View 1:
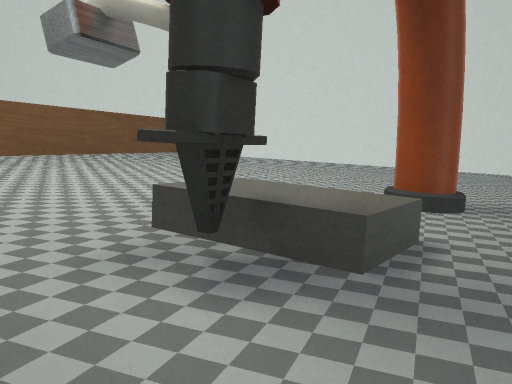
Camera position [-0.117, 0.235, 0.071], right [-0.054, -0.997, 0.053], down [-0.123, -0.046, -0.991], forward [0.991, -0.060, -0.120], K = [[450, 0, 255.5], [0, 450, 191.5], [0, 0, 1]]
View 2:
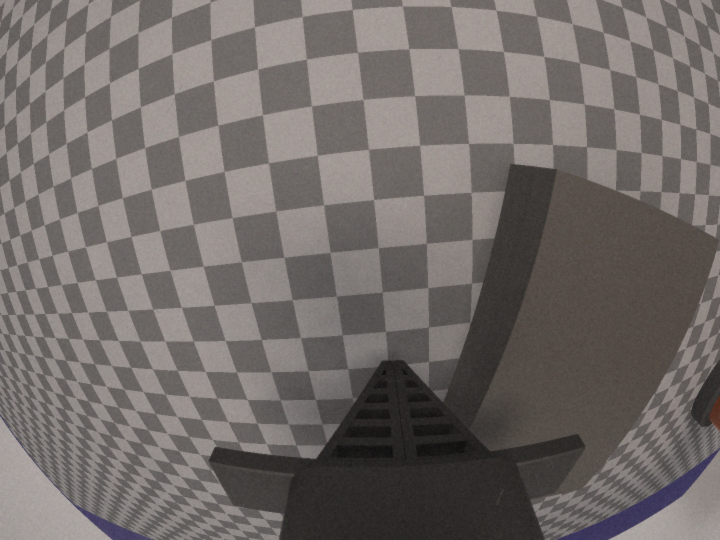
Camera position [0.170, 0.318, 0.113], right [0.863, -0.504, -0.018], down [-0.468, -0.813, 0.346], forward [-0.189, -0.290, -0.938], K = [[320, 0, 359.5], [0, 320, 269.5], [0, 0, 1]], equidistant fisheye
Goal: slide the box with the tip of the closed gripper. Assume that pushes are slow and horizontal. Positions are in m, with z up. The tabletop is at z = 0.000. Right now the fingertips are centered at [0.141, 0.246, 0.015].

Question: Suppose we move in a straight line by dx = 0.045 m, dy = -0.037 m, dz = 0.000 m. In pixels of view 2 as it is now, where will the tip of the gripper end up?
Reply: [521, 379]

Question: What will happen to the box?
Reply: It slides along with almost no turn.
